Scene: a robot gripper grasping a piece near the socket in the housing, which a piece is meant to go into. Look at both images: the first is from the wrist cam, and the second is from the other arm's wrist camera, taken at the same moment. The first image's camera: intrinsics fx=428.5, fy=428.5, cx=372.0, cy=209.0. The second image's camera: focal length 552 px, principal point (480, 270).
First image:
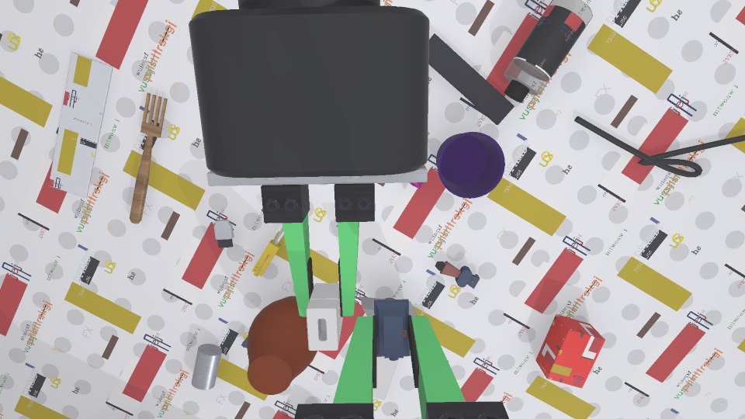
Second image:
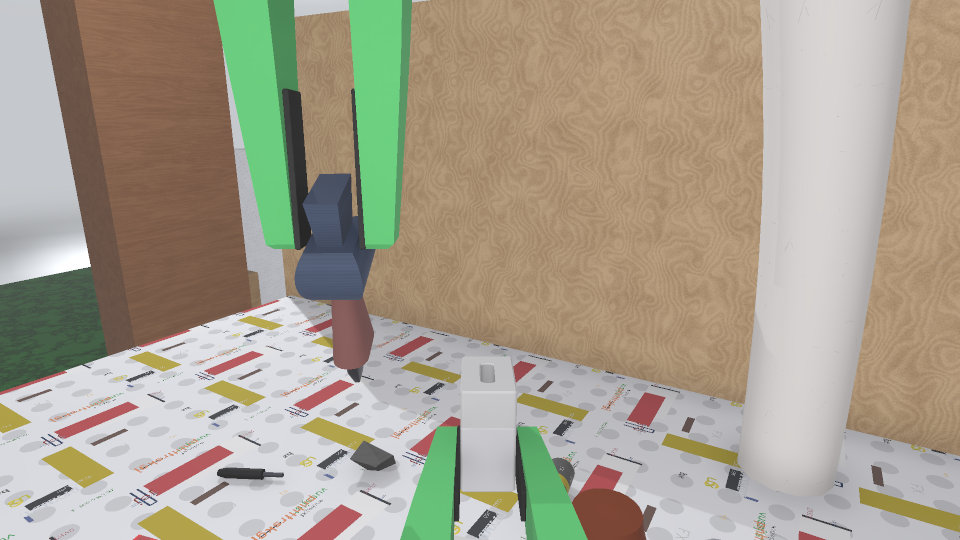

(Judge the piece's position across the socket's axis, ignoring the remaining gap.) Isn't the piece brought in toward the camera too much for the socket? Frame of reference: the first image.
Yes

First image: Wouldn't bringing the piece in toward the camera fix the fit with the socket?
No

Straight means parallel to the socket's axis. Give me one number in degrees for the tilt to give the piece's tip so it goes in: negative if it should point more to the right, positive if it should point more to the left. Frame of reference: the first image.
+2°

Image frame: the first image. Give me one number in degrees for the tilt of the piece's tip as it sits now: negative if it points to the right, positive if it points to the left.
-2°

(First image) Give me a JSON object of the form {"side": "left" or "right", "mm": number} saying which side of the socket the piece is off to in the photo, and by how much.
{"side": "right", "mm": 28}

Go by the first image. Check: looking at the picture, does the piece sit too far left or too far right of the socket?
Too far right

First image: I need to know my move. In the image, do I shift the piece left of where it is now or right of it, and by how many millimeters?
Left of it, 28 mm

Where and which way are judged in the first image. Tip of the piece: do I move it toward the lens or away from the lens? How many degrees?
Toward the lens, 19°
